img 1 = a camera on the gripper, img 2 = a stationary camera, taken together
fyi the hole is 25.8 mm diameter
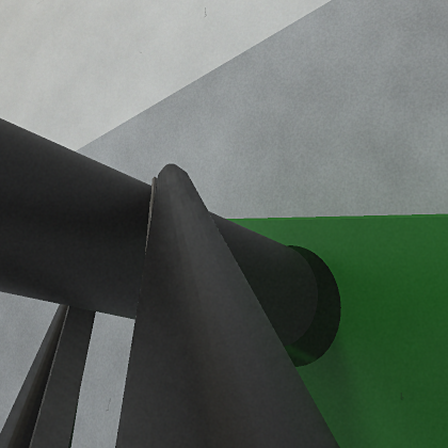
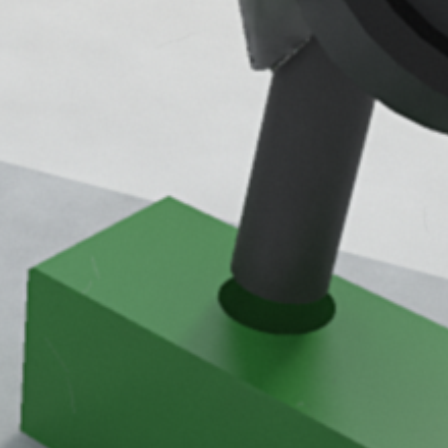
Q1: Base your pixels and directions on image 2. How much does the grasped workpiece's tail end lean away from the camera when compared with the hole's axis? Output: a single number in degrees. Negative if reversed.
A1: 1

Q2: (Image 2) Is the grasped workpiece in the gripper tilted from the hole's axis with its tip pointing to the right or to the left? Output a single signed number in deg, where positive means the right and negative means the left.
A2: -5

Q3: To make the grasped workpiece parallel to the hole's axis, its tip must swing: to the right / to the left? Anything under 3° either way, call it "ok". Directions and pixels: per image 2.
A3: right

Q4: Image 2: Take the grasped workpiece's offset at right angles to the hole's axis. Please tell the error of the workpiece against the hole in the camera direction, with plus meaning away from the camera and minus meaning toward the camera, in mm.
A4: +1.8 mm

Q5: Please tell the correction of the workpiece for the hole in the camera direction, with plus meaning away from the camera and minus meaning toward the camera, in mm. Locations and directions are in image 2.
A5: -1.8 mm
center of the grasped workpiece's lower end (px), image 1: (273, 294)
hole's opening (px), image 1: (290, 303)
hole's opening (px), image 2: (276, 301)
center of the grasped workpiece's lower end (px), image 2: (279, 275)
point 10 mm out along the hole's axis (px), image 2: (281, 262)
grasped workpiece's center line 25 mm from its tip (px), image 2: (303, 175)
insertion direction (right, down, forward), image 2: [-0.05, 0.90, 0.43]
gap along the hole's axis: 5.5 mm
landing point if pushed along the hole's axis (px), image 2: (276, 297)
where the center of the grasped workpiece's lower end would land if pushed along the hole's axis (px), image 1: (286, 296)
